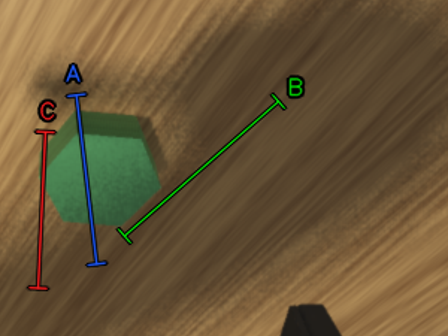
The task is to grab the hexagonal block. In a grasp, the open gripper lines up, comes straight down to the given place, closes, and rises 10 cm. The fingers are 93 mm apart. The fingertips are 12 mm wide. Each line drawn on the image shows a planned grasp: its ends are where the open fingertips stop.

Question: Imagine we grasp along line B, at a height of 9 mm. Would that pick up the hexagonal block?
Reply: No
